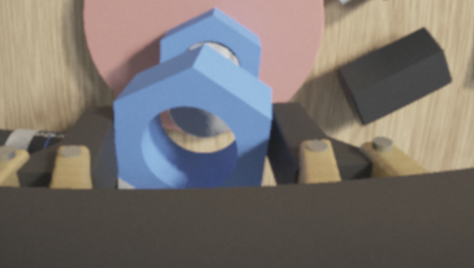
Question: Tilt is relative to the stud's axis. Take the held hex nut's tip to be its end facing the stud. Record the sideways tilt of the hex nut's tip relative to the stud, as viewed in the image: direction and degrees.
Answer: Right, 4.0°

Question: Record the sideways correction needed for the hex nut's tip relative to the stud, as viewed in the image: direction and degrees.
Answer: Left, 4.0°

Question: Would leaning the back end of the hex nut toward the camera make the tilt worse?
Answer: No

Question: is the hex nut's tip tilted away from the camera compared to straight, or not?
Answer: no

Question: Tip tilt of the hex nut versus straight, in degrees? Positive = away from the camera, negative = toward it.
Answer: -3.3°
